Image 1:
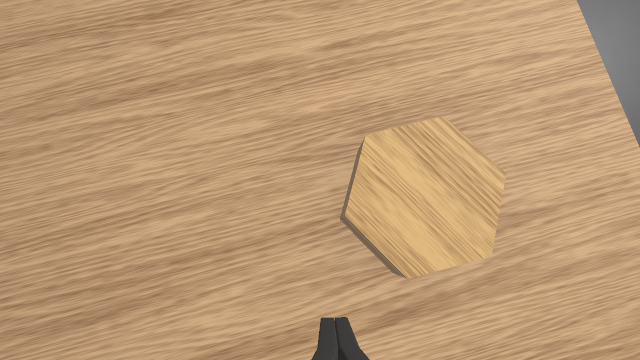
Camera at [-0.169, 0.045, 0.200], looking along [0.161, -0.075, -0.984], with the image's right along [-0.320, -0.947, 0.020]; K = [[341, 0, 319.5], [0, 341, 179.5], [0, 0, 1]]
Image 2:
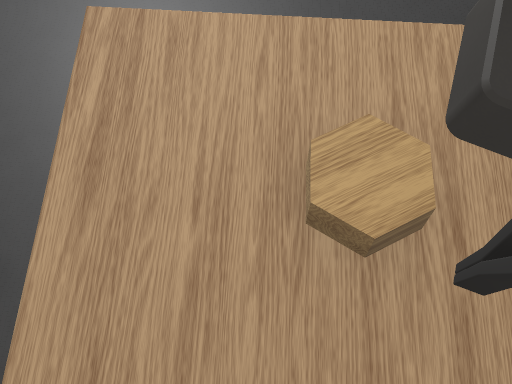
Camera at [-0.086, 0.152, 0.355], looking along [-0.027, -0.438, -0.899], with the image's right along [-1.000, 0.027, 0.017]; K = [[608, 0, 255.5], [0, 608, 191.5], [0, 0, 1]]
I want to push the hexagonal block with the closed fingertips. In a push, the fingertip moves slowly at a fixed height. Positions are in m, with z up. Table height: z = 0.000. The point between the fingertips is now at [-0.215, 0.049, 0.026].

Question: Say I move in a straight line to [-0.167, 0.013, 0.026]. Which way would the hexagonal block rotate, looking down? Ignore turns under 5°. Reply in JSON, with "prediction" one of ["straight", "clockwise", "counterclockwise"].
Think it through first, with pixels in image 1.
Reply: The push goes from [334, 337] to [370, 217].
In image 1, it goes mostly up.
The center of mass is at [417, 197]. Projected to the push's height, it's at [422, 195].
The push's line passes left of the center of mass.
Pushing up, left of the center of mass, turns it clockwise.
Answer: {"prediction": "clockwise"}

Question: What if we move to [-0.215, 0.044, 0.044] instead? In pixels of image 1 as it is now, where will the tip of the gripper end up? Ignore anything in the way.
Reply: [348, 345]

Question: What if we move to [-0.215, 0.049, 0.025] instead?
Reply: [334, 337]

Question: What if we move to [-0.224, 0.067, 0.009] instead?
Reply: [305, 356]

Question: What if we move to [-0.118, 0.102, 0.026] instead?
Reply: [175, 182]
